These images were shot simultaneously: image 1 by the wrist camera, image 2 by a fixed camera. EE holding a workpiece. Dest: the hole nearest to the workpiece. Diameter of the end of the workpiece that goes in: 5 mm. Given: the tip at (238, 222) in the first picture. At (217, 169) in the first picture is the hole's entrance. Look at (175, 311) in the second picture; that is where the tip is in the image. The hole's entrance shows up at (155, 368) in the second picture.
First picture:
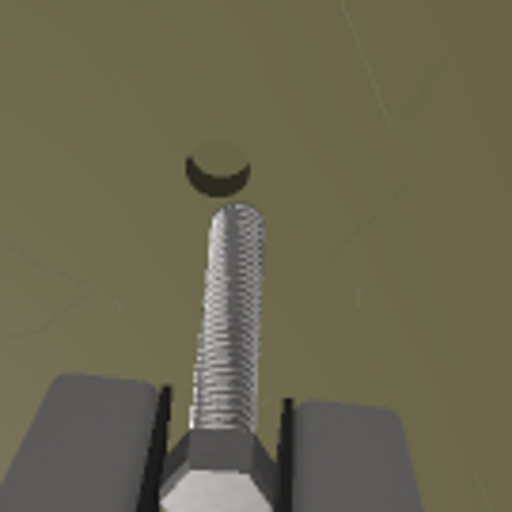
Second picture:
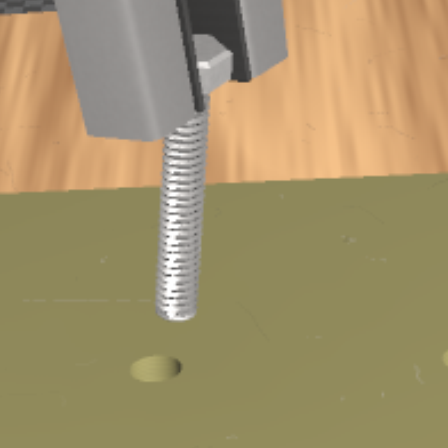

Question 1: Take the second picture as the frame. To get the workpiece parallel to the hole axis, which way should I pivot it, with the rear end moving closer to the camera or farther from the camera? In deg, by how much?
Farther, 4.2 degrees
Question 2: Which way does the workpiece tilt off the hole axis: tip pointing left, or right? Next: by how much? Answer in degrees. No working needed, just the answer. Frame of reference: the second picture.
Left, 6.8 degrees
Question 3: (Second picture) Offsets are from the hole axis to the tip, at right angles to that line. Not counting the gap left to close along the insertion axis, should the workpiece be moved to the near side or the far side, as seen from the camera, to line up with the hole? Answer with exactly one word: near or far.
near
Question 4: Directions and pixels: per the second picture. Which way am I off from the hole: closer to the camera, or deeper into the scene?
Deeper into the scene.
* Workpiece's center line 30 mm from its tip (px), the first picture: (219, 470)
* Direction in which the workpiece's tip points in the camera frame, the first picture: [0.02, -0.53, 0.85]
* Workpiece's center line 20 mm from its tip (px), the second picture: (184, 157)
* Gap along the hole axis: 0.68 cm
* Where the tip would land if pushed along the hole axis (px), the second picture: (180, 362)
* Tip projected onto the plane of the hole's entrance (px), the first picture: (242, 187)
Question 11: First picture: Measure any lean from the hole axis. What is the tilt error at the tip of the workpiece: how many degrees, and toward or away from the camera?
7.9° toward the camera
